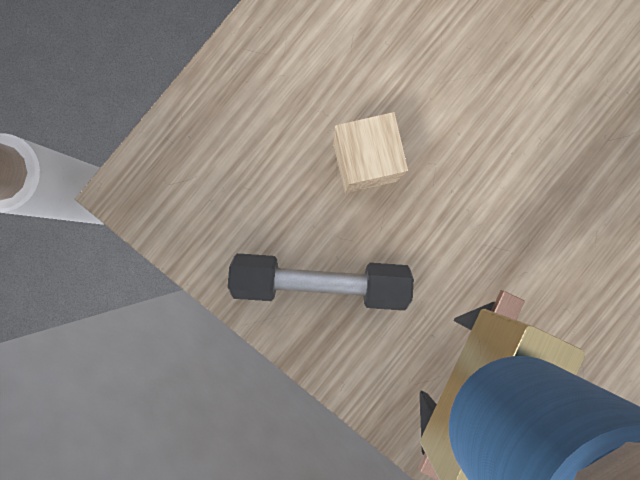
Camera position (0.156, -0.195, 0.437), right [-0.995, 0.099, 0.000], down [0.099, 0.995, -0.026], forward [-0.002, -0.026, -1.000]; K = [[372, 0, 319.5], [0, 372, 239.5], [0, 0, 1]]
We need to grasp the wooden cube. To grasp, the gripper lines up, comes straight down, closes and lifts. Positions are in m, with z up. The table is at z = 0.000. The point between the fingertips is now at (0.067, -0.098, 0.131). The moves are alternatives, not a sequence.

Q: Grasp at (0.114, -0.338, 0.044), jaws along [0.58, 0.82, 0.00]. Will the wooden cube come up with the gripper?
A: No.

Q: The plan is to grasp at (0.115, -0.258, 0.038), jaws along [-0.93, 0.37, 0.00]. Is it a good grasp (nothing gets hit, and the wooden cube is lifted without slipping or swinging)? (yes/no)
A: no

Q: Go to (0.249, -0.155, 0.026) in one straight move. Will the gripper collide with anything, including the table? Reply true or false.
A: true
